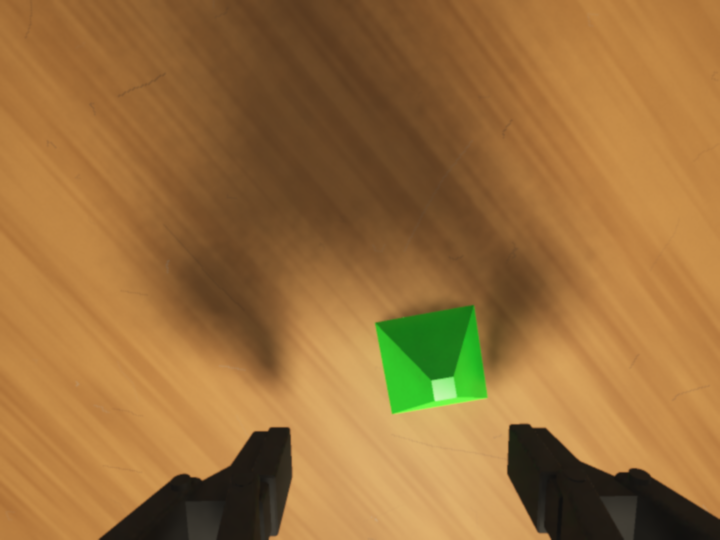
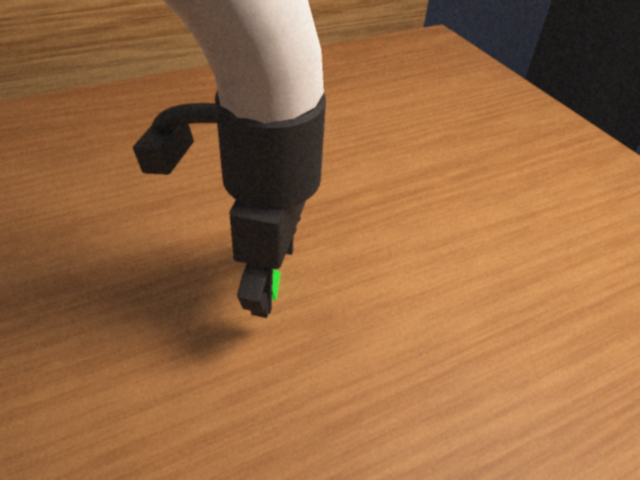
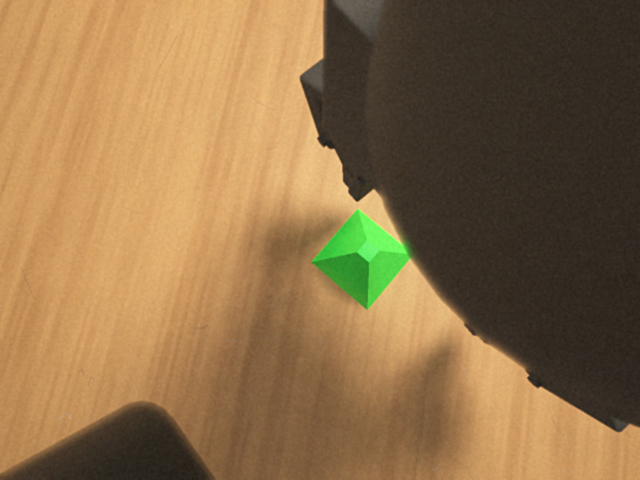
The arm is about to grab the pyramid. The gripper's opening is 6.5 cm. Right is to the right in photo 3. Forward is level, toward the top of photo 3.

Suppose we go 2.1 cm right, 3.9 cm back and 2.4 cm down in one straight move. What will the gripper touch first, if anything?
The pyramid
